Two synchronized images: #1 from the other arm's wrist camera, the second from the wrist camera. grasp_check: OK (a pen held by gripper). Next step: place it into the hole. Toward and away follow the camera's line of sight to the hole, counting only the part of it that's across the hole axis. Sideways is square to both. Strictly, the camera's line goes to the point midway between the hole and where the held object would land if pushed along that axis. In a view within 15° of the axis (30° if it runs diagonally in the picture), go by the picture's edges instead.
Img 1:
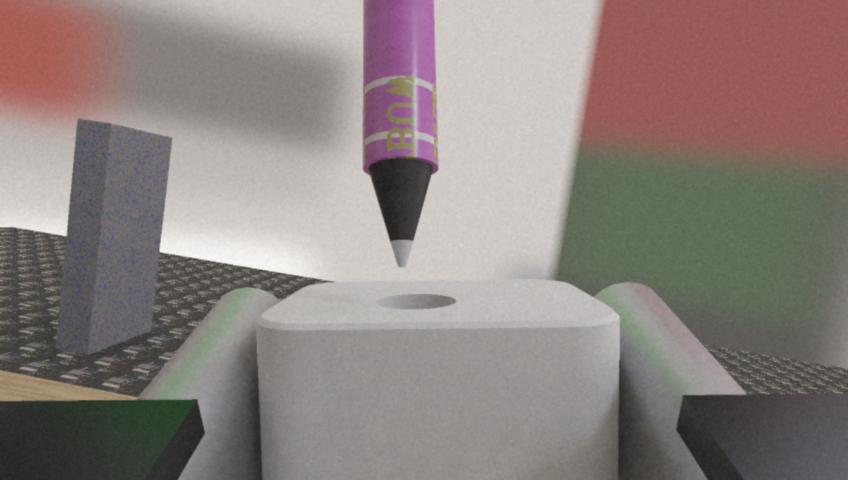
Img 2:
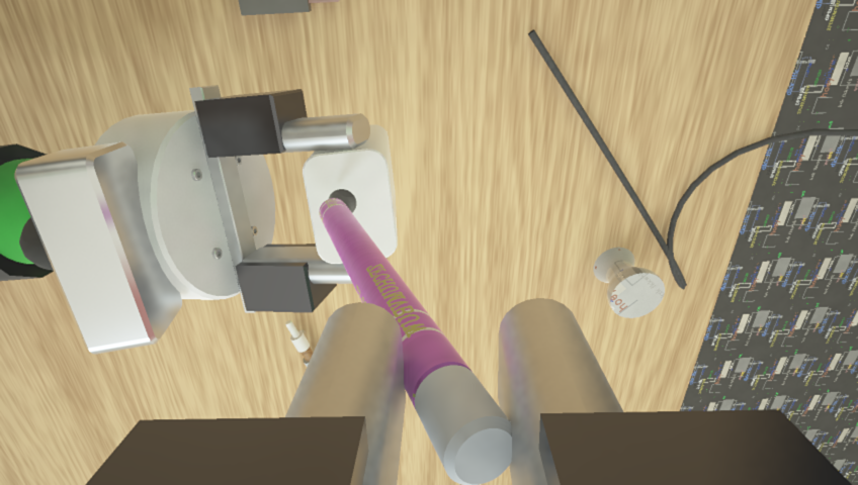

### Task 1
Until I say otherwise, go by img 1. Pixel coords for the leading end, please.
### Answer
(402, 267)
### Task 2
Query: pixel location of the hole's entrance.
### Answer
(415, 301)
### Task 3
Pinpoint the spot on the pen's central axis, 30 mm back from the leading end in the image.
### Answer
(399, 51)
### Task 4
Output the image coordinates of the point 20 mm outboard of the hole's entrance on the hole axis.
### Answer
(413, 153)
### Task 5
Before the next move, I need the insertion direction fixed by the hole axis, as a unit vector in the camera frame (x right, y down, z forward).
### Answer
[0.02, 1.00, 0.07]
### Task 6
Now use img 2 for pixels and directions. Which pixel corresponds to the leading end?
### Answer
(328, 204)
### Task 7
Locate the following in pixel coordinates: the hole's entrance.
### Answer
(342, 202)
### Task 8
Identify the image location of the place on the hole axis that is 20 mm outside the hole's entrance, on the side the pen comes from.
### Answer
(337, 217)
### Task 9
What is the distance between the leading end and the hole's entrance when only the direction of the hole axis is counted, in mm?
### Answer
5.3 mm
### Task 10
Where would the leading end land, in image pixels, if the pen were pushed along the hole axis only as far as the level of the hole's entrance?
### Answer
(329, 200)
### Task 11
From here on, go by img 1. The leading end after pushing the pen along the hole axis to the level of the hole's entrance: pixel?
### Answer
(402, 307)
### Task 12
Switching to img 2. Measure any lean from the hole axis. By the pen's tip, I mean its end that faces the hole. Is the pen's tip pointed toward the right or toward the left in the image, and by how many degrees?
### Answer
Toward the left, 12°
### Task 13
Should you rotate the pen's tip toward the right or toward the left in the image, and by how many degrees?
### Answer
Toward the right, 12°
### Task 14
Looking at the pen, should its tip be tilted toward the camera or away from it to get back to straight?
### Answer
toward
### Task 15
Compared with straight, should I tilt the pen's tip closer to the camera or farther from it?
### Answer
Closer to the camera.
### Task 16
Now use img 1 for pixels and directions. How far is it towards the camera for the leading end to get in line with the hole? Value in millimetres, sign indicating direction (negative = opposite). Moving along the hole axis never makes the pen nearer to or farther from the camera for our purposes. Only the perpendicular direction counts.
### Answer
-4.4
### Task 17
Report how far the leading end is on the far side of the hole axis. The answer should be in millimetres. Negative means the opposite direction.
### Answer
-4.4
